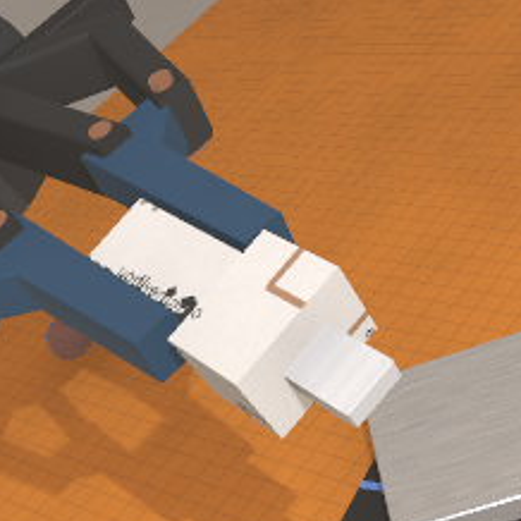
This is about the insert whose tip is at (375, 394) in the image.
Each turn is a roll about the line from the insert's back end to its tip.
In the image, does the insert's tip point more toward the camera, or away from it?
Toward
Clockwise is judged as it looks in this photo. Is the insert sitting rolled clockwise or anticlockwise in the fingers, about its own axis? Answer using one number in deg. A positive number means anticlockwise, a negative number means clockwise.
8
